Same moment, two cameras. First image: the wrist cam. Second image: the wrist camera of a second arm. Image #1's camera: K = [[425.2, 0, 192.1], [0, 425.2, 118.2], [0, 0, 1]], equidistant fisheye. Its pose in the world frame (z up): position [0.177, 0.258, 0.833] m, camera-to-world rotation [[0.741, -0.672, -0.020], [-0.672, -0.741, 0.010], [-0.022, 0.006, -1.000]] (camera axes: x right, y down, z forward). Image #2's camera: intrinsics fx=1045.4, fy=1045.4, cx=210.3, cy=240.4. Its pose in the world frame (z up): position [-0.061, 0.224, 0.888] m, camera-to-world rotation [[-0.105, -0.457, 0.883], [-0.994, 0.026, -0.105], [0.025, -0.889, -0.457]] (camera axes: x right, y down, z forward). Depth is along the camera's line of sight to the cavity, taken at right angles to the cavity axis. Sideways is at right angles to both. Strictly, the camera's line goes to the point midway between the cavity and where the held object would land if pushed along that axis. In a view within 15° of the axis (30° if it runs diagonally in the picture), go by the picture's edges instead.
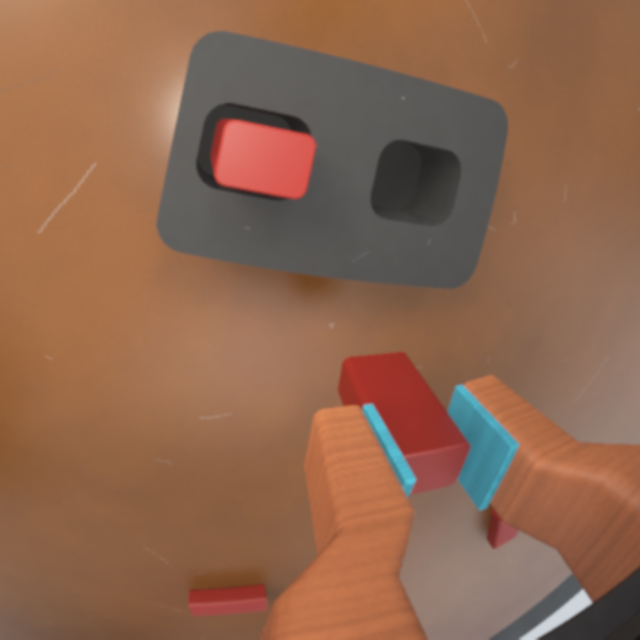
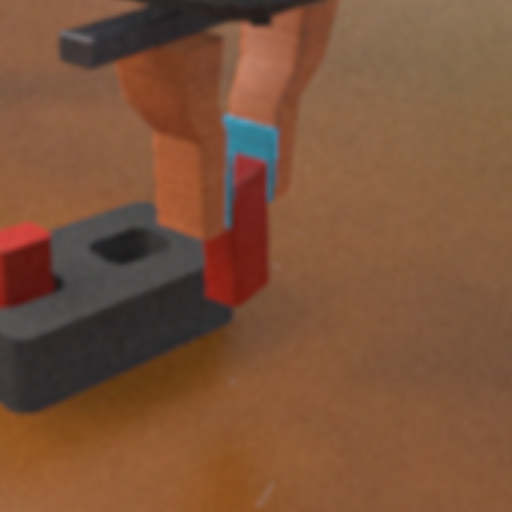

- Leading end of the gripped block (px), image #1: (372, 373)
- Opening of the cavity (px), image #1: (418, 184)
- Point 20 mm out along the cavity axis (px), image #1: (471, 200)
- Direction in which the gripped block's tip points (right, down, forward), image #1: [0.11, 0.02, 0.99]
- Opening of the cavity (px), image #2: (130, 245)
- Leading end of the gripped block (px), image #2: (238, 288)
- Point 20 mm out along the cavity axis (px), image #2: (129, 180)
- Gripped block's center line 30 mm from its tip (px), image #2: (234, 183)
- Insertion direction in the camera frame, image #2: [-0.03, 0.89, 0.46]
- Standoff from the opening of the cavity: 5 mm
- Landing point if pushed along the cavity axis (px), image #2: (237, 304)
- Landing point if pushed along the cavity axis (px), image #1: (365, 363)
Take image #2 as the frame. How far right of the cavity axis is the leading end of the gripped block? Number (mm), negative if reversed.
29
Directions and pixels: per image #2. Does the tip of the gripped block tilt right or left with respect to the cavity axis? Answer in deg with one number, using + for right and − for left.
4
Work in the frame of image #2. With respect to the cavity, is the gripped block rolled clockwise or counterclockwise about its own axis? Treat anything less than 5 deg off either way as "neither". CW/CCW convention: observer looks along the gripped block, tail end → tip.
Counterclockwise
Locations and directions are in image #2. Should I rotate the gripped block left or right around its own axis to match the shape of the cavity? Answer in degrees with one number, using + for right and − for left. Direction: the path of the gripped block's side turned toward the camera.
-11
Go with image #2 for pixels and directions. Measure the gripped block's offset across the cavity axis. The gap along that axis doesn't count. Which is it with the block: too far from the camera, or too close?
Too close to the camera, 32 mm.
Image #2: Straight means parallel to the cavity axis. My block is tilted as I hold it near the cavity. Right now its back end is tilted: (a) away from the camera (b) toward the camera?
b
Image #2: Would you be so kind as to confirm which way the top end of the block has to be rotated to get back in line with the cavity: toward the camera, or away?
Away
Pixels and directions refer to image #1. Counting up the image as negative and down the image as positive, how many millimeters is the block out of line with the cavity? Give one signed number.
+38 mm
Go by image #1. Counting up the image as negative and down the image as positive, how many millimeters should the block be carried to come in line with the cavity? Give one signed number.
-38 mm
